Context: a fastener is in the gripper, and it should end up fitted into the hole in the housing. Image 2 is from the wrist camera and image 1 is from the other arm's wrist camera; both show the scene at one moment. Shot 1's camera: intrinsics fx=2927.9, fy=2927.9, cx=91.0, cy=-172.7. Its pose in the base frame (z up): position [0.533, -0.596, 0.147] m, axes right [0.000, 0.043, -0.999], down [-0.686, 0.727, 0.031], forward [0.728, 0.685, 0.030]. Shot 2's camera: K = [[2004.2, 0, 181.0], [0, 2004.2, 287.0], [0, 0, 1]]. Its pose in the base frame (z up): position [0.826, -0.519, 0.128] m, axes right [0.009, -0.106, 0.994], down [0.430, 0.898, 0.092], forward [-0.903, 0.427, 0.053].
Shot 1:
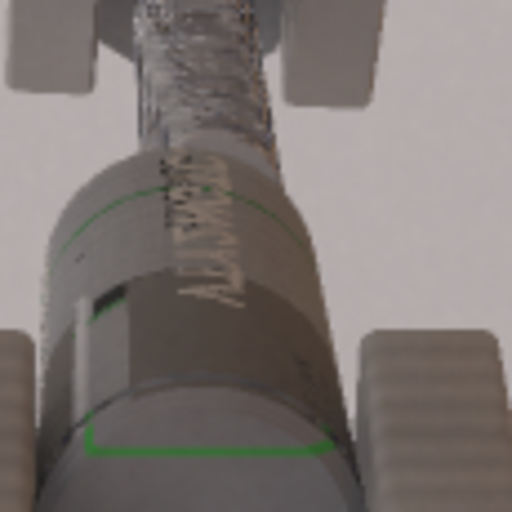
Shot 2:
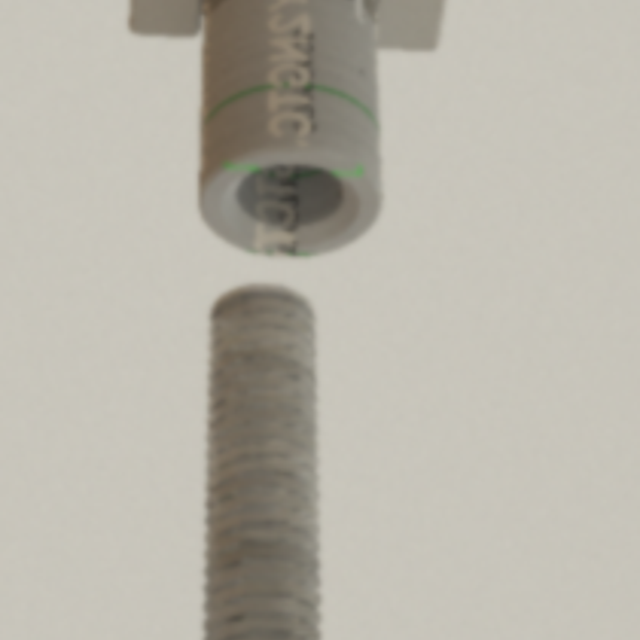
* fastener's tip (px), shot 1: x=214, y=198
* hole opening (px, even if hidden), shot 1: x=180, y=274
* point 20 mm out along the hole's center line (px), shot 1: x=171, y=168
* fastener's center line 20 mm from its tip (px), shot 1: x=203, y=104
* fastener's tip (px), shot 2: x=262, y=311
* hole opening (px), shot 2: x=290, y=207
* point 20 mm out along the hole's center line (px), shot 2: x=292, y=385
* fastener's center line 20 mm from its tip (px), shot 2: x=262, y=504
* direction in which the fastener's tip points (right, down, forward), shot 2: [0.02, -0.82, 0.57]
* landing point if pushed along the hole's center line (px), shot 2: x=262, y=202
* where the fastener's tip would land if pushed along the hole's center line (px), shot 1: x=222, y=266
